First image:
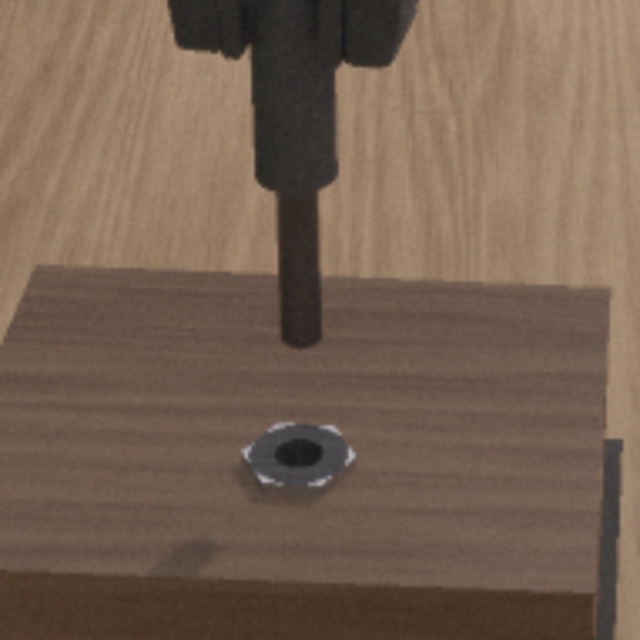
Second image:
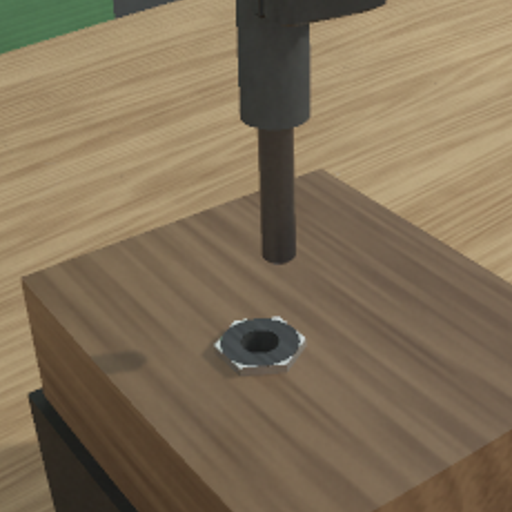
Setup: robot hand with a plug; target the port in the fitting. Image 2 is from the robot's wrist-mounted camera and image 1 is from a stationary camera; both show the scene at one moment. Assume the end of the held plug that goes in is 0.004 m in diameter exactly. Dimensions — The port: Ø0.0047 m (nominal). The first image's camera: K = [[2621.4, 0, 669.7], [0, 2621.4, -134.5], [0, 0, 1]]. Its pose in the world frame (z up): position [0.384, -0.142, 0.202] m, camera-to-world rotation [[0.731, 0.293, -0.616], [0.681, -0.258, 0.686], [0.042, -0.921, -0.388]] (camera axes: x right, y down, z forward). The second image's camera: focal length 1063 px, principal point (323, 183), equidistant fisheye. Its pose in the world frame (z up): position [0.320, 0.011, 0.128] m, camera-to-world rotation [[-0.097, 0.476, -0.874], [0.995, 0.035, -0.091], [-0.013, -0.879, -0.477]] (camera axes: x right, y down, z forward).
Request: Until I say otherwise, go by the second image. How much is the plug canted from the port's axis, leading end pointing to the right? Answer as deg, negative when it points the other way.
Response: -1
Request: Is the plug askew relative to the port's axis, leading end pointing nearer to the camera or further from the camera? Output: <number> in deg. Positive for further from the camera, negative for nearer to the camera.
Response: -2
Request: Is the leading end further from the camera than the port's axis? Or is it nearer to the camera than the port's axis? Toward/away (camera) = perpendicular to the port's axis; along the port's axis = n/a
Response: Further
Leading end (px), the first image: (301, 341)
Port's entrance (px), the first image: (298, 453)
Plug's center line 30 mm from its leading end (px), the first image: (292, 58)
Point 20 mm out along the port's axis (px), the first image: (296, 275)
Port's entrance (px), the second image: (260, 341)
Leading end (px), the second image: (279, 258)
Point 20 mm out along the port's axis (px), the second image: (252, 196)
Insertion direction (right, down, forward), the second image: [0.01, 0.88, 0.48]
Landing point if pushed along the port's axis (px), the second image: (282, 331)
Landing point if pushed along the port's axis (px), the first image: (303, 433)
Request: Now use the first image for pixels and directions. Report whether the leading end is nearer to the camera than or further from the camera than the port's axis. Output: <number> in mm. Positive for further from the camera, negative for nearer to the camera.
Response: 3
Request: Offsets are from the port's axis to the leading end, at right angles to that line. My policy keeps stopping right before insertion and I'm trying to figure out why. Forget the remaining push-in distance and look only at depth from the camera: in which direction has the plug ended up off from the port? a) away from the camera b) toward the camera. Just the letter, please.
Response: a
